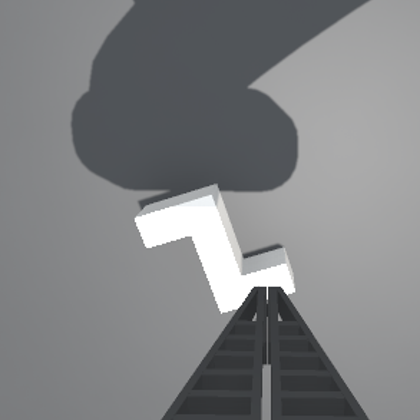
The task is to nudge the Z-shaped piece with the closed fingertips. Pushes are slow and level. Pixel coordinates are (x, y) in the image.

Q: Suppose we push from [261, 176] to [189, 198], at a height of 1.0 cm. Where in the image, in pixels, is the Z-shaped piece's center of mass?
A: [218, 247]

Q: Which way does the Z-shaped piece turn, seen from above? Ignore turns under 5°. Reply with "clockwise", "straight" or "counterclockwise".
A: counterclockwise
